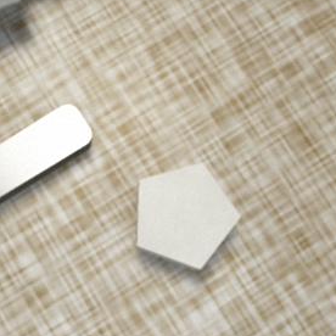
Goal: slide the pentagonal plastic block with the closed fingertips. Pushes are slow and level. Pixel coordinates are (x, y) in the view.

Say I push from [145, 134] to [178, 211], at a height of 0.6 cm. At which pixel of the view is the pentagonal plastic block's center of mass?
[181, 216]

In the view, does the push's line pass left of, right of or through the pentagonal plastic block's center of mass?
Through it

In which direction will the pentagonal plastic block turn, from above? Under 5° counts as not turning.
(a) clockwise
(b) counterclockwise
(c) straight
c
